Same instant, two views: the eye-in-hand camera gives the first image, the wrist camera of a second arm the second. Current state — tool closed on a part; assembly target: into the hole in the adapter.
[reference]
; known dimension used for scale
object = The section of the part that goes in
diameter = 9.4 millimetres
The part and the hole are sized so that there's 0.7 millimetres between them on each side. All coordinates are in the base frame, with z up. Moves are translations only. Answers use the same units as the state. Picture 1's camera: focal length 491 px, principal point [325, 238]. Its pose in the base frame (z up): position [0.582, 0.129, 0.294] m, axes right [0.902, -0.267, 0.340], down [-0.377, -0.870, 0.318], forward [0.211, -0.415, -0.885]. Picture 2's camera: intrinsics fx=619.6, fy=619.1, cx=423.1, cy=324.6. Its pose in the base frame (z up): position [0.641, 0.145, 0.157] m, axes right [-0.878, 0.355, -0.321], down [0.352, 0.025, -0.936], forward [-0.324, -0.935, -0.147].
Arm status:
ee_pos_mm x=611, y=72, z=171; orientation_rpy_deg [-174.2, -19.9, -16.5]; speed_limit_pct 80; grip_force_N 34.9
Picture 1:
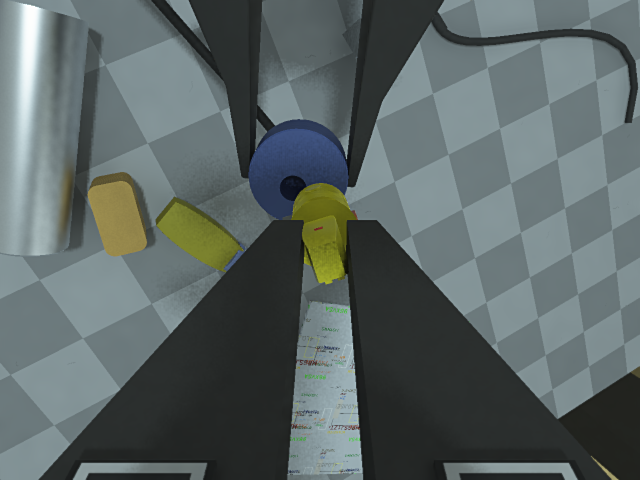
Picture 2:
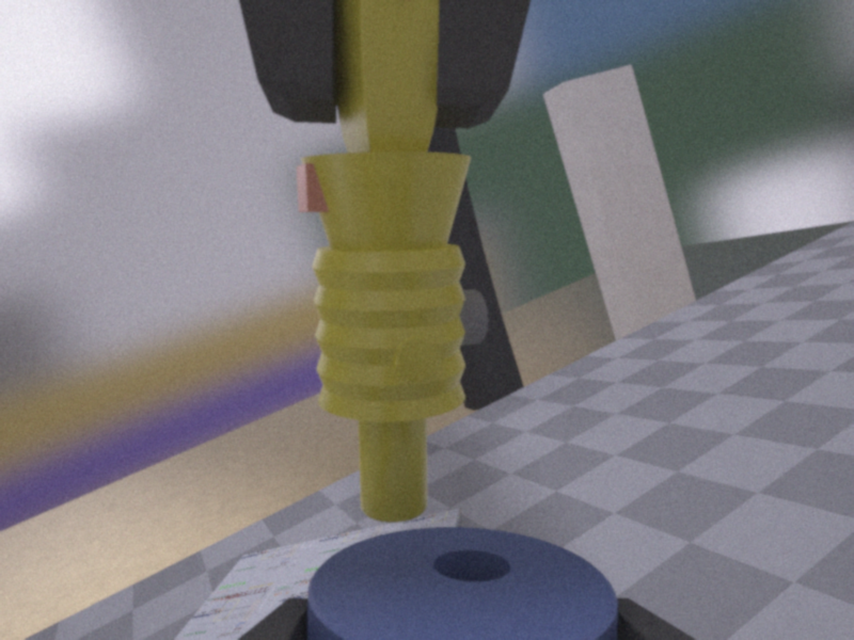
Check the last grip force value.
34.9 N

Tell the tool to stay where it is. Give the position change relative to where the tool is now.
x=0, y=0, z=0
